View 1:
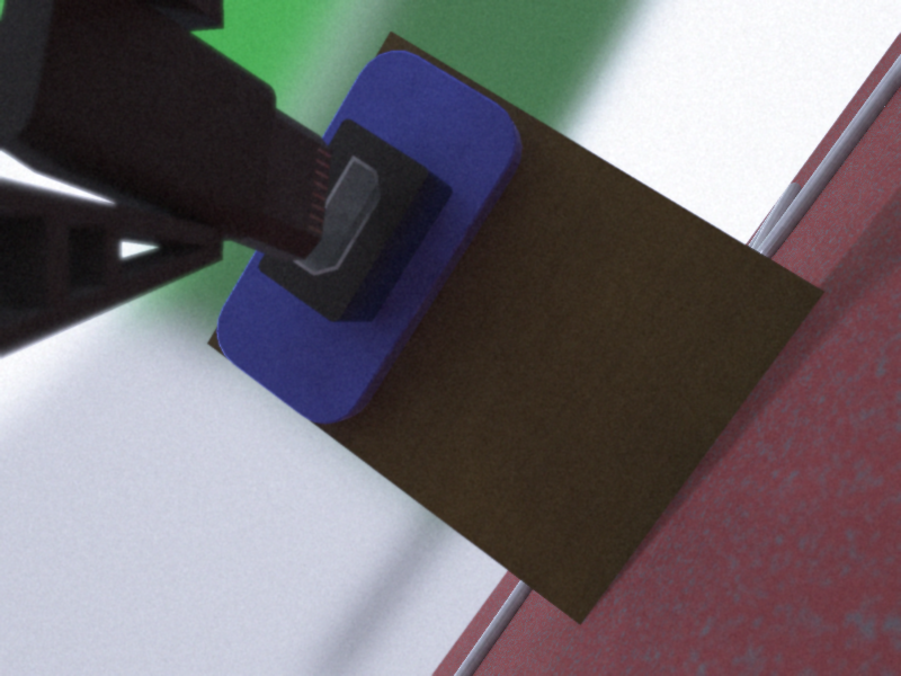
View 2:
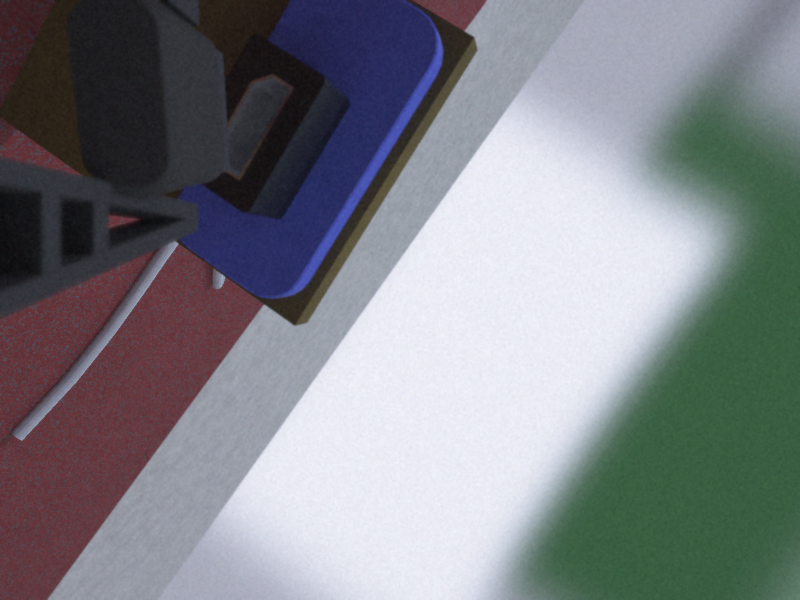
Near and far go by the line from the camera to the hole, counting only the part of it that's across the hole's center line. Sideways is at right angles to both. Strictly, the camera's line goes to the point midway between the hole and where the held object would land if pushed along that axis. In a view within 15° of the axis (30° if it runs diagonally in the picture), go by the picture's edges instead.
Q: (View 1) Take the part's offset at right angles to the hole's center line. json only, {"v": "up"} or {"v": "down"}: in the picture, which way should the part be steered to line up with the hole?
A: {"v": "down"}
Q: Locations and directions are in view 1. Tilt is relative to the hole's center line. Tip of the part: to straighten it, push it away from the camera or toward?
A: Away
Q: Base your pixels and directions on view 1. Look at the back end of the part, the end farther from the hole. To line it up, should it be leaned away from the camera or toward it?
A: Toward it
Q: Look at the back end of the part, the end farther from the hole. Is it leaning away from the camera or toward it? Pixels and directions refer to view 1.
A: Away
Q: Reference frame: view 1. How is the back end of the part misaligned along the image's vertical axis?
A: Tilted up
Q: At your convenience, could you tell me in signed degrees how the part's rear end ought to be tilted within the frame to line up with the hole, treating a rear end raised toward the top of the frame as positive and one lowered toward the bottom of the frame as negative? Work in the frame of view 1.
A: -4.6°
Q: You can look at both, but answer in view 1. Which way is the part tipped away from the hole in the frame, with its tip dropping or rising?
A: dropping
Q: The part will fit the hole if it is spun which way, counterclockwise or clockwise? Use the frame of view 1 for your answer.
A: clockwise
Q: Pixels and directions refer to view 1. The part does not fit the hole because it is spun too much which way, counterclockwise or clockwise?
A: counterclockwise
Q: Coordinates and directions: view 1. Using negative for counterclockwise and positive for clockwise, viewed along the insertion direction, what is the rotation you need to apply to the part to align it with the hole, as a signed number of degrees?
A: +32.8°
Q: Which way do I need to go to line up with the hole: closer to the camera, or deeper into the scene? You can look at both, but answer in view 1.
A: Deeper into the scene.
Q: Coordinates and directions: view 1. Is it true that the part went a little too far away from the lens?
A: No
